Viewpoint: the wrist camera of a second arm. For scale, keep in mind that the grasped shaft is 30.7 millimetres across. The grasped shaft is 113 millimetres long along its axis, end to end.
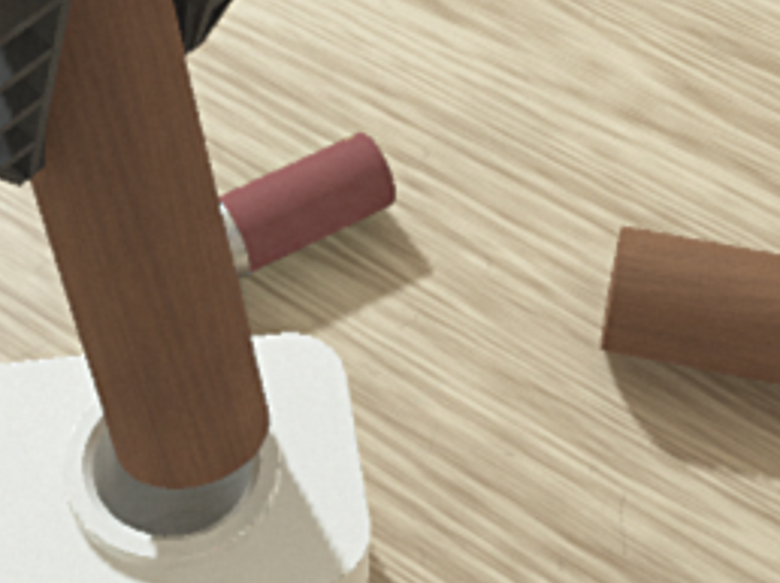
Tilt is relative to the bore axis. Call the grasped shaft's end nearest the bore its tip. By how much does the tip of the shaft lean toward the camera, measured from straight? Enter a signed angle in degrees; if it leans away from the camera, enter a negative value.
16°

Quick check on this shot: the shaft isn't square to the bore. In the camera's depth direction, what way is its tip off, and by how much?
Toward the camera, 16°

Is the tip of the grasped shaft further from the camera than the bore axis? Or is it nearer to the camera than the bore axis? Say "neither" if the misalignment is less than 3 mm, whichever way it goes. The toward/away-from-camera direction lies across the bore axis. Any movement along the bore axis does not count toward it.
neither

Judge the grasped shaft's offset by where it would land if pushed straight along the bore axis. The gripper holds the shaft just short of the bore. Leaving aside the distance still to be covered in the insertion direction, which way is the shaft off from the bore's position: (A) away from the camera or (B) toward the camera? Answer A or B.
A

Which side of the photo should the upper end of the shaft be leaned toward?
The right.

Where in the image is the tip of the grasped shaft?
(192, 429)

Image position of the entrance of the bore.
(171, 459)

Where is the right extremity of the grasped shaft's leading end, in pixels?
(269, 412)

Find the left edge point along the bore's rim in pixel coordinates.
(91, 469)

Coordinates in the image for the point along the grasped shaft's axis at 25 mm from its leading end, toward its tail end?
(165, 333)

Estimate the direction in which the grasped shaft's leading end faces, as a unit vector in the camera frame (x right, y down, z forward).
[0.15, 0.81, 0.57]

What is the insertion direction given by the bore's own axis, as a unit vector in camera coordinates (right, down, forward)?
[-0.01, 0.64, 0.77]

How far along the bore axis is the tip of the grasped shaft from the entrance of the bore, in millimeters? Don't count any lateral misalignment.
6.5 mm

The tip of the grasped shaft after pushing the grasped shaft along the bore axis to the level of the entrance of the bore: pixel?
(193, 446)

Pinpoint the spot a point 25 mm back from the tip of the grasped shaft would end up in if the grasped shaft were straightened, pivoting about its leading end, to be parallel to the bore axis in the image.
(185, 359)
